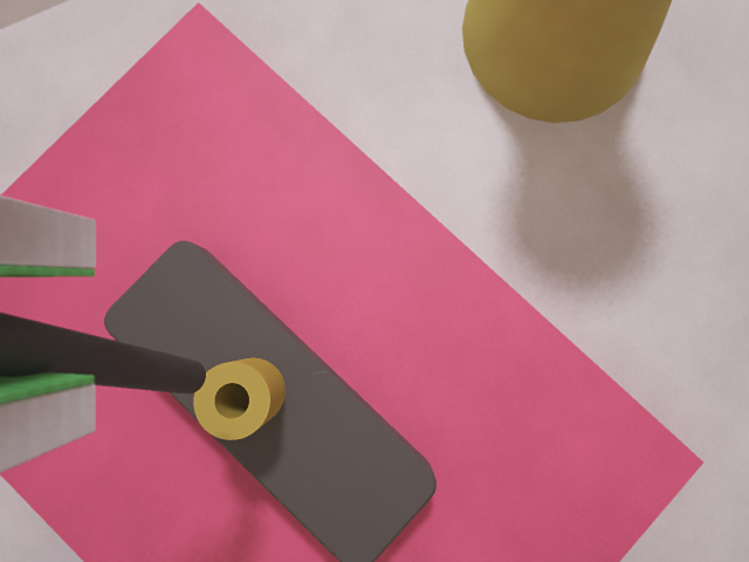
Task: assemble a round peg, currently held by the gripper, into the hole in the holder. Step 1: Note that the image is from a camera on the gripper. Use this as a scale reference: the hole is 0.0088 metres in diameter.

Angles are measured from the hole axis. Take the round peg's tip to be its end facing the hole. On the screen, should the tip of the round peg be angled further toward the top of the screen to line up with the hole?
Yes
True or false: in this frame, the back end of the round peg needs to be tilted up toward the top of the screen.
False
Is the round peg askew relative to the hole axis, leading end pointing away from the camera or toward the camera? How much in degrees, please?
1.8 deg toward
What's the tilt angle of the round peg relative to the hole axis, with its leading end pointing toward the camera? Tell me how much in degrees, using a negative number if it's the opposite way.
1.8
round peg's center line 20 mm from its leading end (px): [136, 367]
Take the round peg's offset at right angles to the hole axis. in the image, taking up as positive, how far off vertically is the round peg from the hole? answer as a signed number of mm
+8.0 mm
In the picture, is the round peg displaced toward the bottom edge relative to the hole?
No
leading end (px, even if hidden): [190, 376]
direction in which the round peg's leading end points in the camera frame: [0.09, 0.25, 0.96]
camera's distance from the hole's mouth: 13.7 cm
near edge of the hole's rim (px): [248, 394]
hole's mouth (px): [231, 400]
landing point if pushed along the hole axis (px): [230, 367]
